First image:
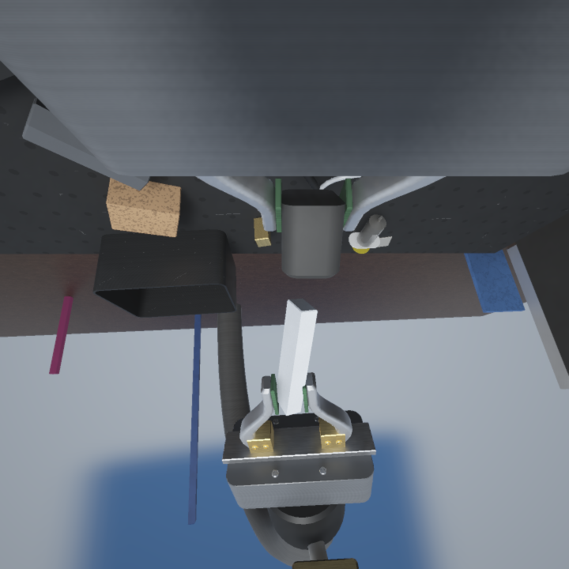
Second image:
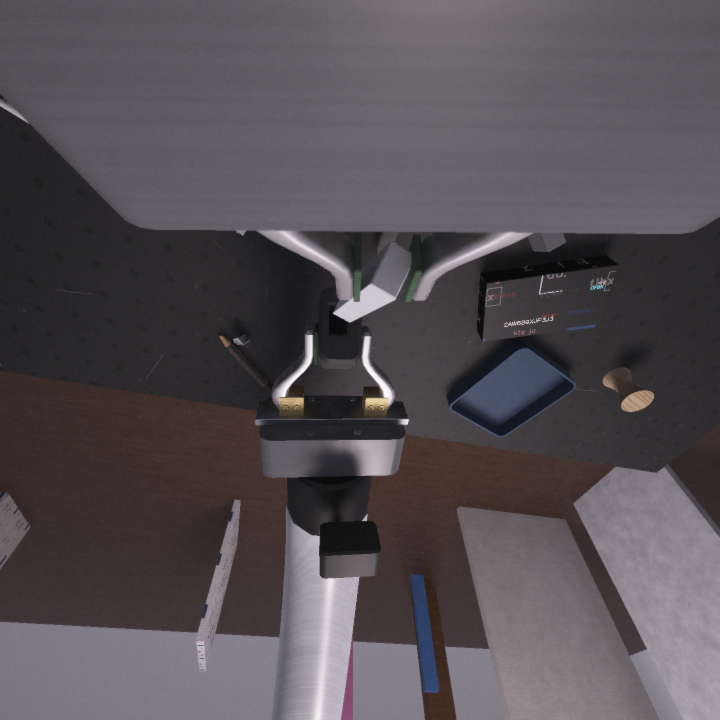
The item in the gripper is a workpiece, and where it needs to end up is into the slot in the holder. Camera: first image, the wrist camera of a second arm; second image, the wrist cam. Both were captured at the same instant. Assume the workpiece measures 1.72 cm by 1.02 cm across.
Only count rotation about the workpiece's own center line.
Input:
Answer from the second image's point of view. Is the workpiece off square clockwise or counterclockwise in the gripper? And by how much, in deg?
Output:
Clockwise, 27 degrees
